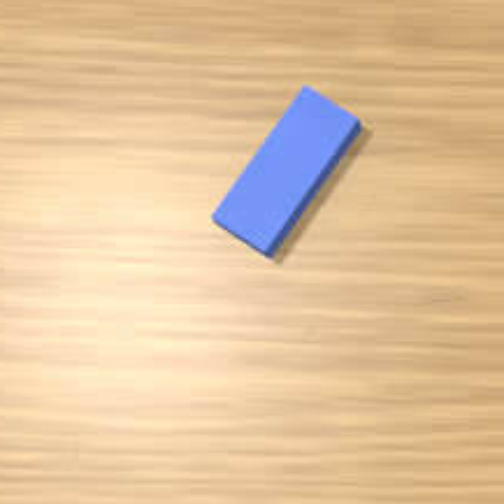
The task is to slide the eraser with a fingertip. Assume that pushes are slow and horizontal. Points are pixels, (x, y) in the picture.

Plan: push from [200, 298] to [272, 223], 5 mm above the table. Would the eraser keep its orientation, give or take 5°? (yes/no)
no
